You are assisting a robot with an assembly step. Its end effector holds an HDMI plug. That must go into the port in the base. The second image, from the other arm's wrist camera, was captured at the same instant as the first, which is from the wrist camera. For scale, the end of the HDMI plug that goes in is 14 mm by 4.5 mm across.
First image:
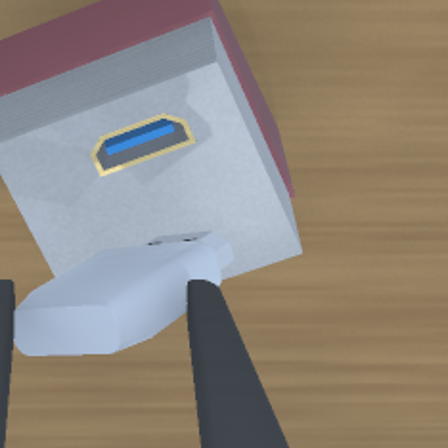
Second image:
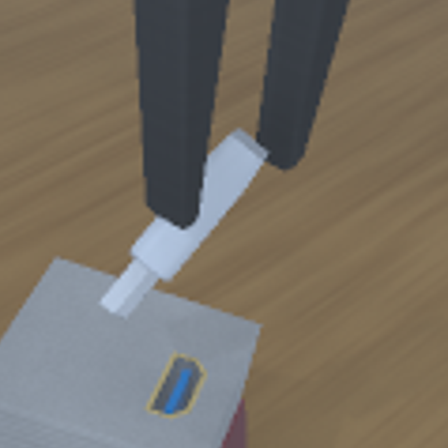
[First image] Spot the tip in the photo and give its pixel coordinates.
(190, 247)
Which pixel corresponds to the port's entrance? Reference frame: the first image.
(139, 142)
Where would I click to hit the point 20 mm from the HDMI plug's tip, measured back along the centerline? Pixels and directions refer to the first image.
(115, 296)
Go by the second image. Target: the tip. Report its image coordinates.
(117, 304)
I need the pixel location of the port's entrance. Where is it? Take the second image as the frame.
(179, 386)
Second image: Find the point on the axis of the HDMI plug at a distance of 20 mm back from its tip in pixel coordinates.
(200, 204)
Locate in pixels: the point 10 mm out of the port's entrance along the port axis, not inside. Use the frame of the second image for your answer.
(191, 338)
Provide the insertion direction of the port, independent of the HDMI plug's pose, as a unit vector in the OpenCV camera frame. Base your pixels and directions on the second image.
[-0.30, 0.77, 0.55]
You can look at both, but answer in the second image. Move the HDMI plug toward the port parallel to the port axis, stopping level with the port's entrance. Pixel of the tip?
(102, 374)
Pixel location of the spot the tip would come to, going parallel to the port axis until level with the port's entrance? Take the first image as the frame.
(186, 196)
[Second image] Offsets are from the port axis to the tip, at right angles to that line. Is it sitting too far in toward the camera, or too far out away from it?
Too far in toward the camera
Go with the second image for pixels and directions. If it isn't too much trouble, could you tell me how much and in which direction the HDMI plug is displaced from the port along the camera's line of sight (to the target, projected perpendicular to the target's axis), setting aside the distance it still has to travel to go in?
1.1 mm toward the camera
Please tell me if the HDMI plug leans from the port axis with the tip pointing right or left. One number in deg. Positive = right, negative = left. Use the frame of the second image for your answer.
-25
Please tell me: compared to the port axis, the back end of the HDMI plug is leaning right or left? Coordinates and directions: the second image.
Right
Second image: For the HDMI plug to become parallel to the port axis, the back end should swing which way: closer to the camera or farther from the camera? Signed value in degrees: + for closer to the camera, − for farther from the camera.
+23
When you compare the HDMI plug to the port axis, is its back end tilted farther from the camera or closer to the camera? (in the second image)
Farther
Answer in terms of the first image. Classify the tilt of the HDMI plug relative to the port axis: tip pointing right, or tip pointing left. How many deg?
31 degrees right
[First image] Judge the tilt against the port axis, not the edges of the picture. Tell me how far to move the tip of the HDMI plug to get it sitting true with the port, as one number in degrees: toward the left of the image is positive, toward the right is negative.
31°
